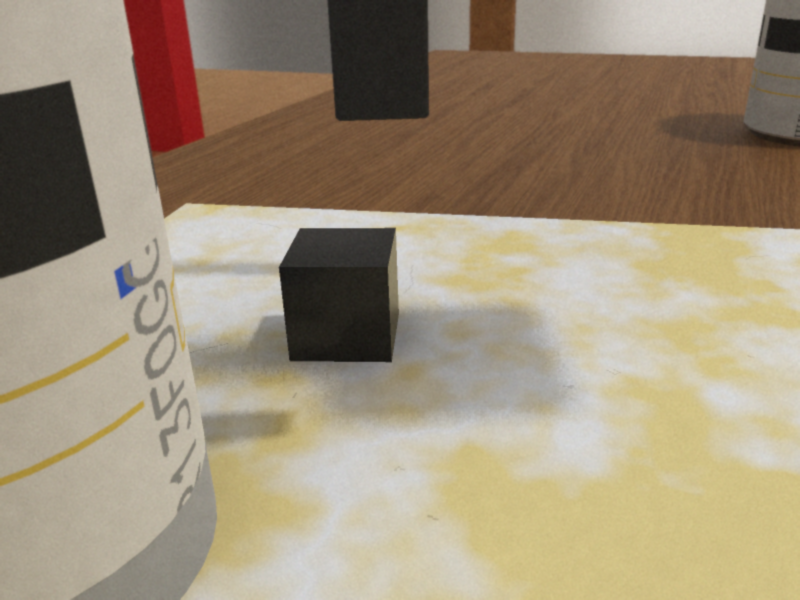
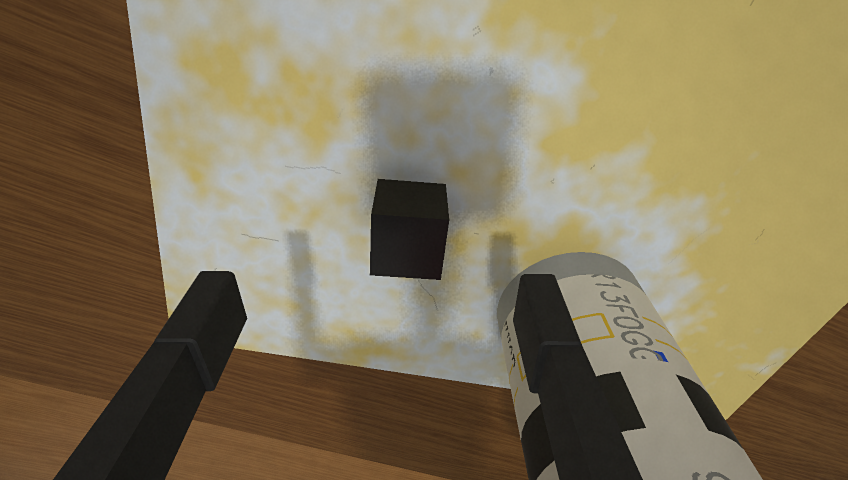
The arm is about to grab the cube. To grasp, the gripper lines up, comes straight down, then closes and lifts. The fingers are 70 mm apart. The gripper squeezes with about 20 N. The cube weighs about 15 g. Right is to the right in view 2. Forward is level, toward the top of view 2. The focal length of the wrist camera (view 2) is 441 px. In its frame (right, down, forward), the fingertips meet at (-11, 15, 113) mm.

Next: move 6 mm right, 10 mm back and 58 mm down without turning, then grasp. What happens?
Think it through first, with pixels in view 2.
Open fingertips: (316, 212) and (502, 214)
Their height above the table: 6 mm
Way in: clear.
The fingers overlap it by 19 mm from their tips.
Width at the pads: 26 mm
Once gripped, the pads press on it head-on.
Weight: about 15 g
Center of mass: (408, 228), 2 mm horizontally from the middle of where it's gripped
The pads can hold that.
Answer: It's held firmly, and lifts cleanly.
